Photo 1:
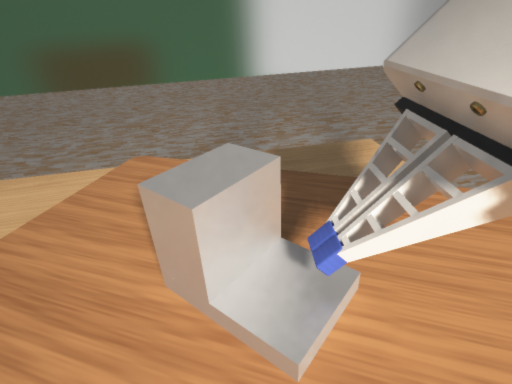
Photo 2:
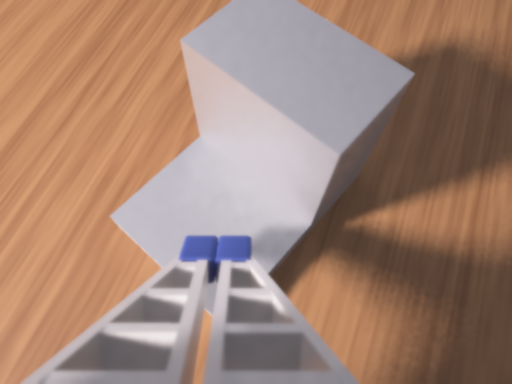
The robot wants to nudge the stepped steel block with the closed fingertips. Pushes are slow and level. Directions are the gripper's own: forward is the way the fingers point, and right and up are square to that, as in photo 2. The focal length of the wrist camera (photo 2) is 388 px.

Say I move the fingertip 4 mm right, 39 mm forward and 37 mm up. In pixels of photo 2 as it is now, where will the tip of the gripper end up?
(235, 110)

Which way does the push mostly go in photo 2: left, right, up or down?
up

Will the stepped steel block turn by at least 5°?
Yes.
